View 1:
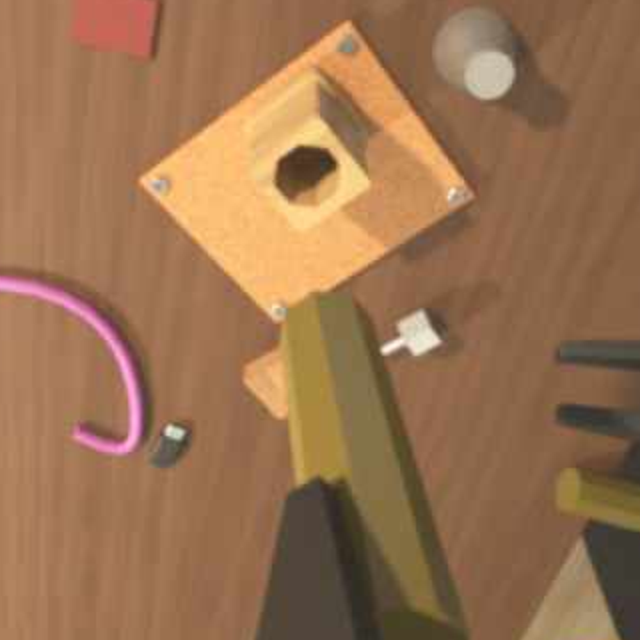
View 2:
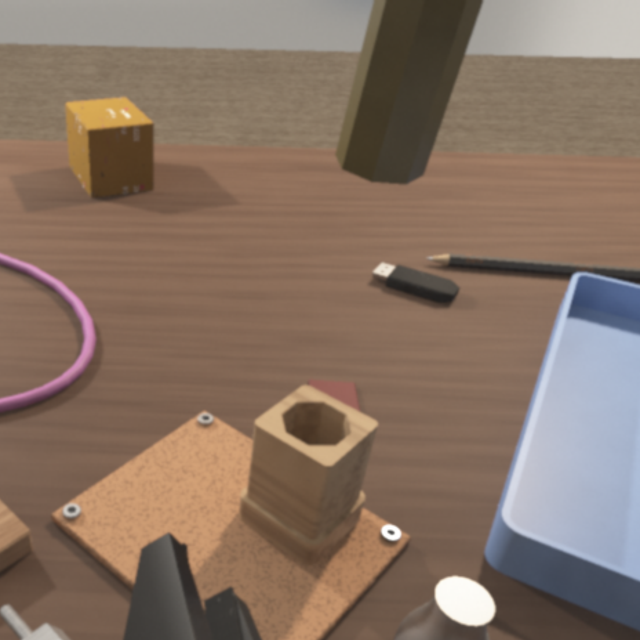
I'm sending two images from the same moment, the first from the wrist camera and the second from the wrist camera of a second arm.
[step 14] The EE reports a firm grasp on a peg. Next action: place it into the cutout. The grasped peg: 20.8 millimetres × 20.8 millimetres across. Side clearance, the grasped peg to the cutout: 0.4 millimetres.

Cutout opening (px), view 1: (308, 177)
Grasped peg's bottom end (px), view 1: (325, 329)
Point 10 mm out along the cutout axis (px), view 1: (309, 191)
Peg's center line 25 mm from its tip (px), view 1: (339, 394)
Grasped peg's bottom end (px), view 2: (378, 164)
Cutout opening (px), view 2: (316, 422)
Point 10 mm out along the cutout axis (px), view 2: (320, 399)
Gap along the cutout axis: 87.7 mm
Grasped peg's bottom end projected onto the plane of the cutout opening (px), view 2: (326, 427)
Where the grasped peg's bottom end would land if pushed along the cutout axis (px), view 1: (317, 169)
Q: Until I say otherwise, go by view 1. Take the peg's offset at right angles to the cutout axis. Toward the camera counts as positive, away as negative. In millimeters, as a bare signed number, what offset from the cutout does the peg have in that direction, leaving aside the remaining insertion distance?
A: 2.5
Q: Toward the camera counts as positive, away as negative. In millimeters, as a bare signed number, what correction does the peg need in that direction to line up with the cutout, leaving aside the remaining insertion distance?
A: -2.5
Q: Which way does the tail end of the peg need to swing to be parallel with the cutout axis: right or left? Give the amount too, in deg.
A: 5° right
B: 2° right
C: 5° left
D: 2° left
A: C
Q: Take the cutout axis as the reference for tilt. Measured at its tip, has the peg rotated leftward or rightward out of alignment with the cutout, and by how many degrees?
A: Leftward, 5°
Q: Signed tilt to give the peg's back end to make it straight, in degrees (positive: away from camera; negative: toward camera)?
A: +3°
